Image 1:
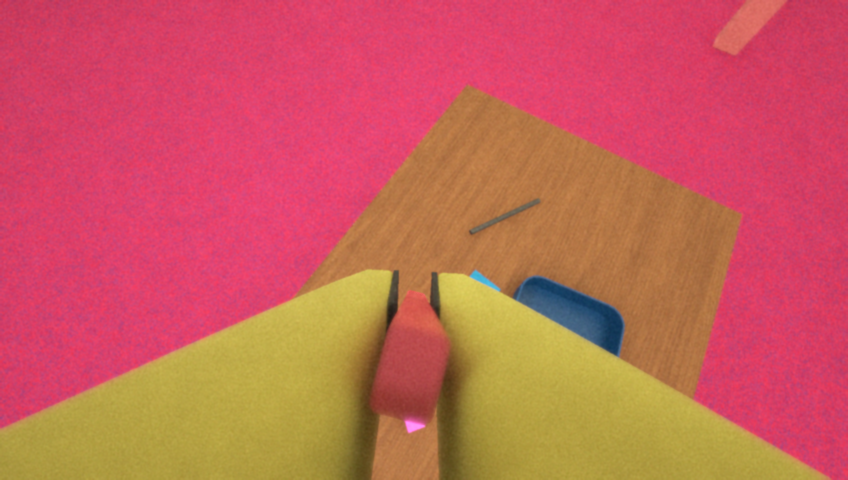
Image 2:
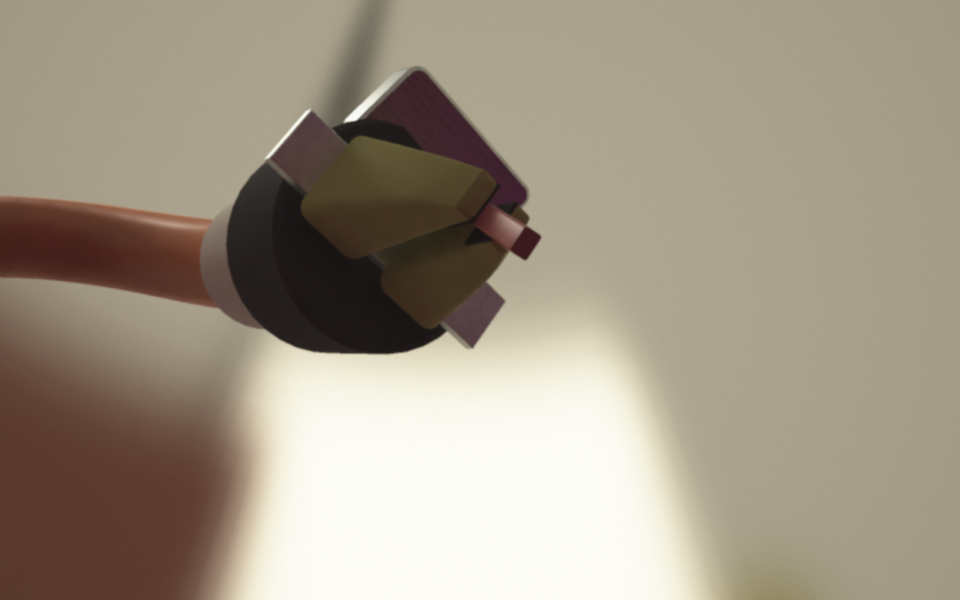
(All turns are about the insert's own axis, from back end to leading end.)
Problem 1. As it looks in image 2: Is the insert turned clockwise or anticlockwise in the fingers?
Anticlockwise

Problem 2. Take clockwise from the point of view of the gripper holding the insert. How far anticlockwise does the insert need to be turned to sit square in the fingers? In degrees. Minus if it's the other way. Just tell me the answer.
12
